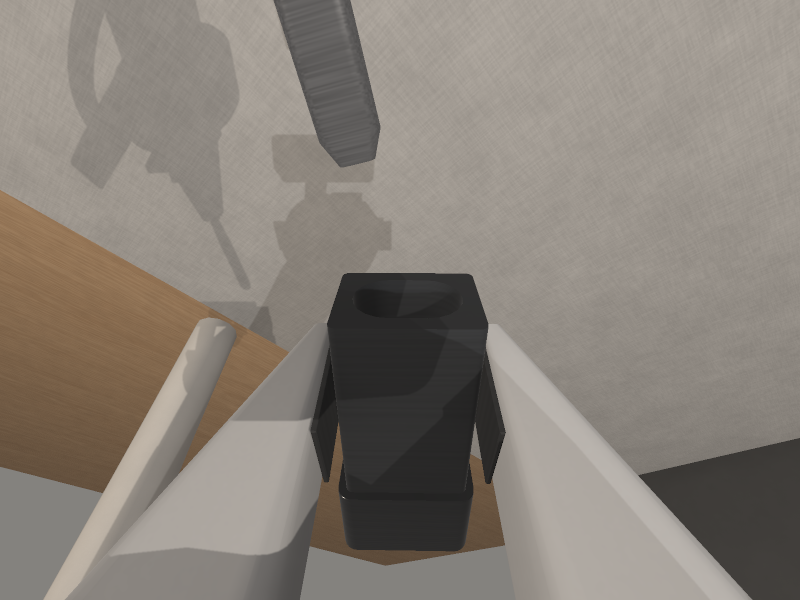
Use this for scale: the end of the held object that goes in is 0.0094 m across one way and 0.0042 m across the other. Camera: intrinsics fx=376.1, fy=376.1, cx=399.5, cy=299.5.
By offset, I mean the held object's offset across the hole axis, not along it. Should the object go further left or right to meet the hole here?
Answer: right
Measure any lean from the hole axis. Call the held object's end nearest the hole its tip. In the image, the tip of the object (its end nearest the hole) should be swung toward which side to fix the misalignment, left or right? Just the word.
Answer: left
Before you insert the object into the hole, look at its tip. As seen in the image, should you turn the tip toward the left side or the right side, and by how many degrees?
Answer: The left side, 13 degrees
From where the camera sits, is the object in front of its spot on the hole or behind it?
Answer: behind
